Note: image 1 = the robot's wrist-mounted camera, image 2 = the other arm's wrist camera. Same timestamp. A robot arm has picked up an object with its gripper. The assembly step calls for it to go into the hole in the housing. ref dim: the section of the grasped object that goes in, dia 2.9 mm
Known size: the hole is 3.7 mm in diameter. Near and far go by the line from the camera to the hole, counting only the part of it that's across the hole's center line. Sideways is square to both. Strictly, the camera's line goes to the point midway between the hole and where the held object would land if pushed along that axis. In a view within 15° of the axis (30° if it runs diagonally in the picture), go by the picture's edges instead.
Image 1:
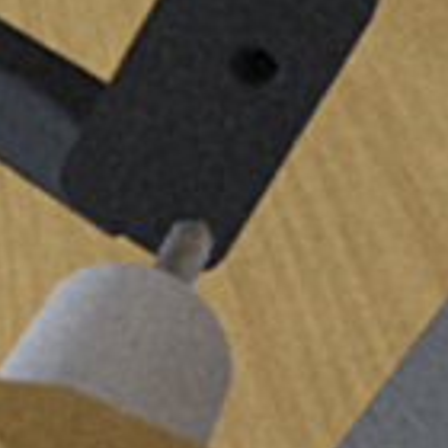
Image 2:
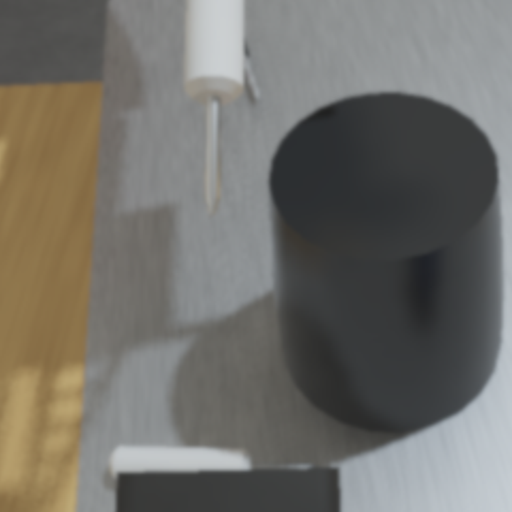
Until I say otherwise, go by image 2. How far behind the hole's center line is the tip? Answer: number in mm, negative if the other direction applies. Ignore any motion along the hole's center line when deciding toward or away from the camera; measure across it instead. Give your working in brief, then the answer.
Image 2: tip at (212,219), hole at (205,470)
Image 1: tip at (200,221), hole at (256,69)
Let g be the gap along the axis, d the offset away from image 2's camera, and s the offset to the right in image 2
s ≈ 0.5 mm
In image 2 it looks 44.7 mm out along the axis: 1.0 g - 0.01 d = 44.7
In image 1 it looks 1.8 mm across the axis (right is positive): 1.0 d + 0.08 s = 1.8
Solving: g = 44.7 mm, d = 1.8 mm
Answer: 1.8
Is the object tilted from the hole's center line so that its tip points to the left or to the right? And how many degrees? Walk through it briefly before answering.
Tip at (212,219)
30 mm back along its center line: (214,74)
If it were straight, that would be at (214,74)
The difference has a component of 0.0 px to the right
At about 5.1 px/mm, that's 0.0 / 5.1 = 0.0 mm
Its back end leans asin(0.0 / 30) = 0° that way
Answer: 0°
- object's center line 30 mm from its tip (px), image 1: (122,372)
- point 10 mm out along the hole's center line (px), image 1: (242,94)
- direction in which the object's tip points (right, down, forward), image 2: [0.02, 0.95, -0.30]
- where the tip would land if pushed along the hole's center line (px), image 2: (208,470)
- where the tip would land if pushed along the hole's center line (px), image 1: (273,82)
